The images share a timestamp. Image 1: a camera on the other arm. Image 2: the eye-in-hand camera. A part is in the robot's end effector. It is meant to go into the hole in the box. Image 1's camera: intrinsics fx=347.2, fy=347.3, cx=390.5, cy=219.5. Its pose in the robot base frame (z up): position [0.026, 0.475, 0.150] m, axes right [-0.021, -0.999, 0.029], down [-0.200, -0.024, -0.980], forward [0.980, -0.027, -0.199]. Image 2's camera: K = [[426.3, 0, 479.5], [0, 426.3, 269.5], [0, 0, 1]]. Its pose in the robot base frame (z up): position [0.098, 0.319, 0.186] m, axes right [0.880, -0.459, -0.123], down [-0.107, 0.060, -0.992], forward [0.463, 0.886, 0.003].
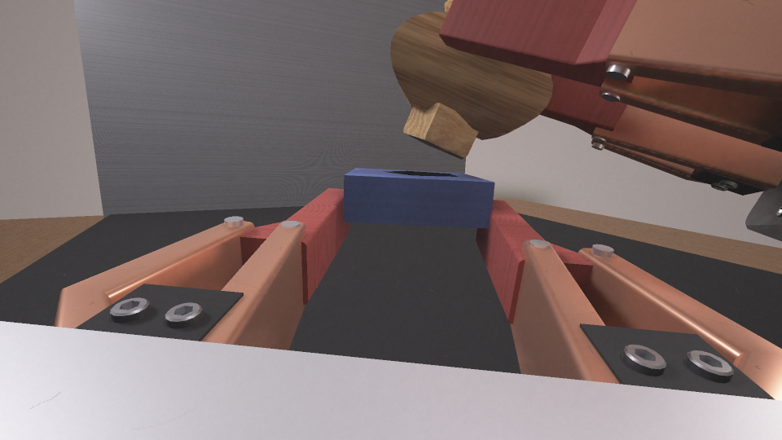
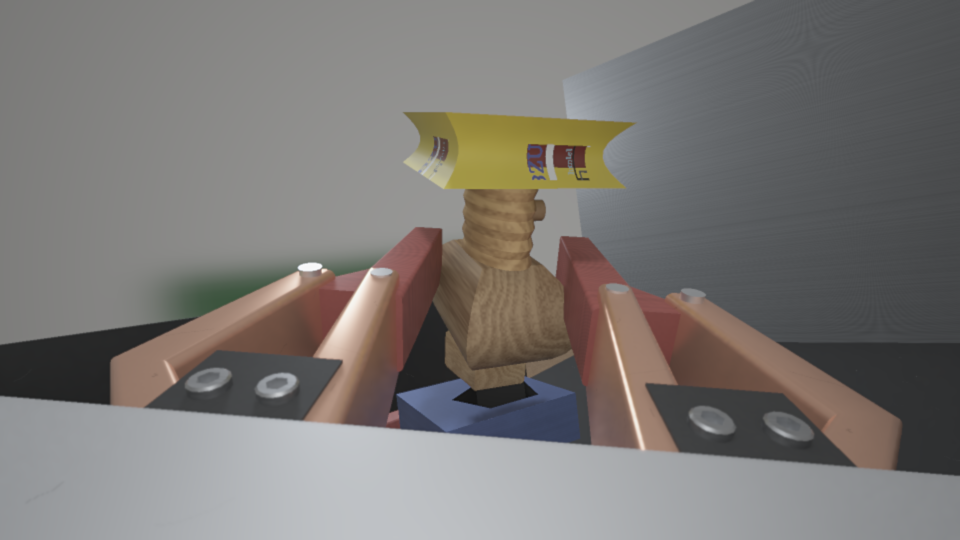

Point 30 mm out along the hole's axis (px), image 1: (427, 98)
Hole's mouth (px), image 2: (495, 392)
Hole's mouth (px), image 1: (422, 173)
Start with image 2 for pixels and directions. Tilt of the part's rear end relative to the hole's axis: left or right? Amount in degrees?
9° right
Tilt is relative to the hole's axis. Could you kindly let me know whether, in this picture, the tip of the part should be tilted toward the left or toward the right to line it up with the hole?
The tip should be tilted toward the right.
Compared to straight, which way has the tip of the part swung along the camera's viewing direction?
Away from the camera
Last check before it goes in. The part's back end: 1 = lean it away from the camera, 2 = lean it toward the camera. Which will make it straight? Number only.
1
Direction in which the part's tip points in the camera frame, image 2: [-0.05, 0.94, 0.33]
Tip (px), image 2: (487, 368)
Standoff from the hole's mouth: 10.9 mm
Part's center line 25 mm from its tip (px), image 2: (491, 303)
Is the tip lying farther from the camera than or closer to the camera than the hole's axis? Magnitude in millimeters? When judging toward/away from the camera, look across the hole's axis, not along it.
6.1 mm closer
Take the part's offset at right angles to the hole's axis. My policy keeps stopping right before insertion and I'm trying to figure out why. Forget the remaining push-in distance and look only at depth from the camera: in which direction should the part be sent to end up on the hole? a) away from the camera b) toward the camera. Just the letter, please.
a
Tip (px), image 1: (436, 147)
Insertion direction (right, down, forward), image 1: [-0.05, 0.98, 0.19]
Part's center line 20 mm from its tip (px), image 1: (458, 98)
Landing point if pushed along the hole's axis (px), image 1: (434, 174)
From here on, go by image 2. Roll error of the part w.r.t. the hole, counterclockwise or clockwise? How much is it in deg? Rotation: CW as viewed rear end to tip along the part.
10° clockwise
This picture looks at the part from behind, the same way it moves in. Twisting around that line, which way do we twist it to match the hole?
Counterclockwise.
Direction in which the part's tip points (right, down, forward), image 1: [-0.40, 0.90, 0.18]
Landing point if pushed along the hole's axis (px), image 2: (490, 398)
